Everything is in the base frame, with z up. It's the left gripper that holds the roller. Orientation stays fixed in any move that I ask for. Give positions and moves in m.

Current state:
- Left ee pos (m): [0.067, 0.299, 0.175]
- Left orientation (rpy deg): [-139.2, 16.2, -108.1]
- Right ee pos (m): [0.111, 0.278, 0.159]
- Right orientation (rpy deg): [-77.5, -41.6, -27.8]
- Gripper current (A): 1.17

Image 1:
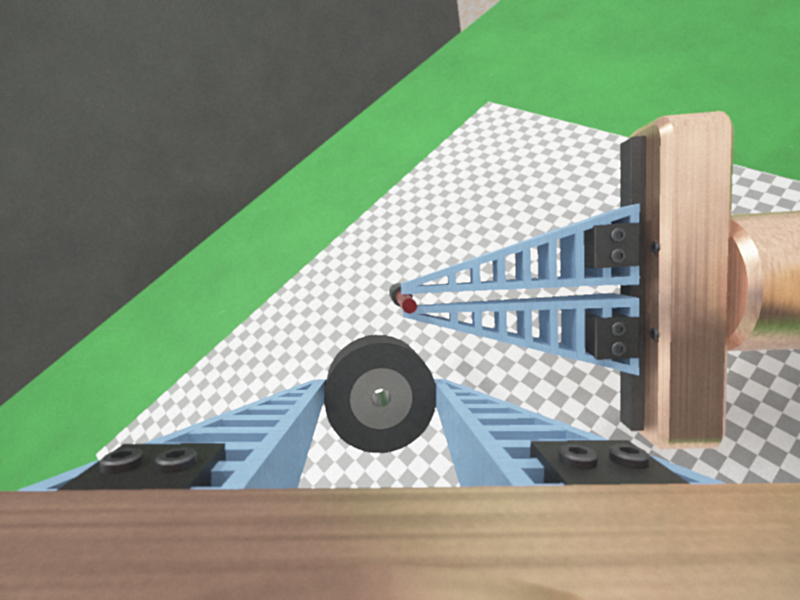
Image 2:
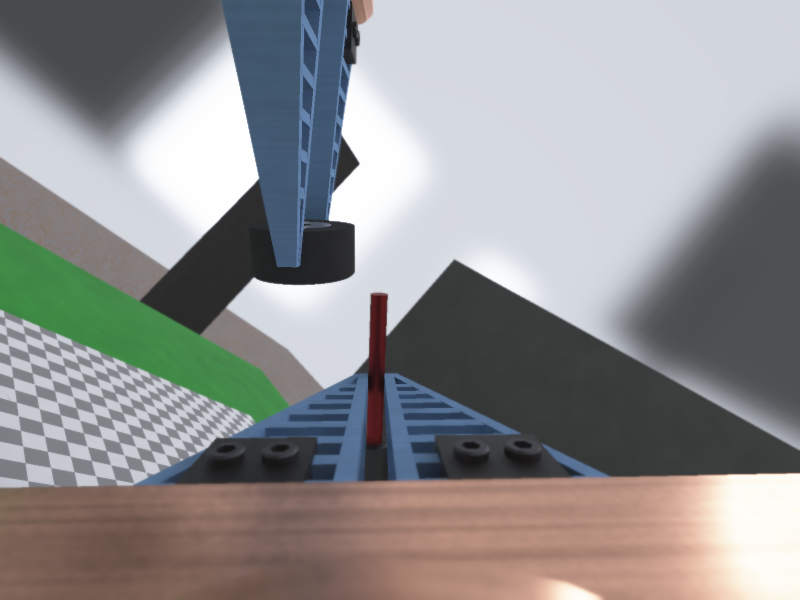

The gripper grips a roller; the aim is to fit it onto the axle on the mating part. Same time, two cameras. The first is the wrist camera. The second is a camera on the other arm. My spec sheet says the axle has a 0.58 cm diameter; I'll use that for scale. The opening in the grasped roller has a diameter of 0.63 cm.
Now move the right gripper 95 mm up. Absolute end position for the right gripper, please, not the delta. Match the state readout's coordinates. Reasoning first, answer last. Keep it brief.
Now at [0.111, 0.278, 0.159]
Move by [0.000, 0.000, 0.095]
x: 0.111 + 0.000 = 0.111
y: 0.278 + 0.000 = 0.278
z: 0.159 + 0.095 = 0.254
Answer: [0.111, 0.278, 0.254]
